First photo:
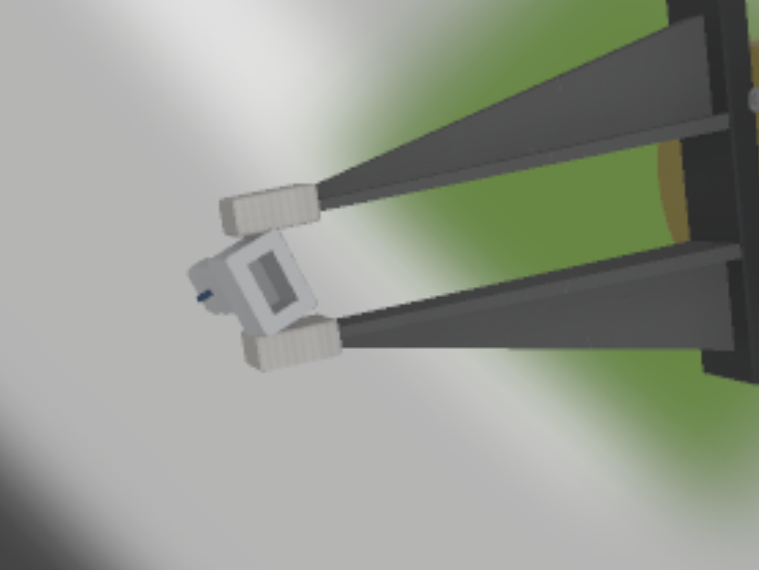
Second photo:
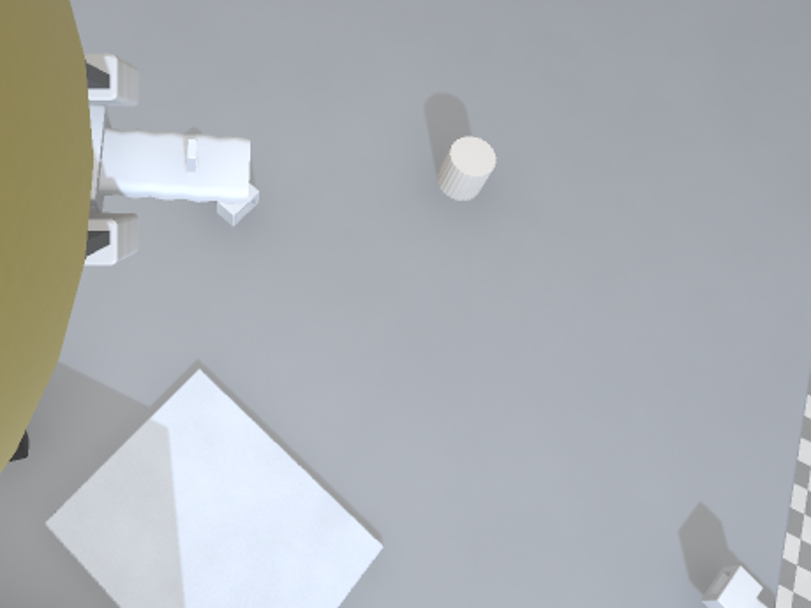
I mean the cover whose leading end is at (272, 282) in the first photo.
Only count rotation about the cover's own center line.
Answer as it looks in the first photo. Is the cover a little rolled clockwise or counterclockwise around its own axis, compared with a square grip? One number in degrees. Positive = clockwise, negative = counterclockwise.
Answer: -18
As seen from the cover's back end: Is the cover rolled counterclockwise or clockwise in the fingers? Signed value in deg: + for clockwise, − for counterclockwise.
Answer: 18
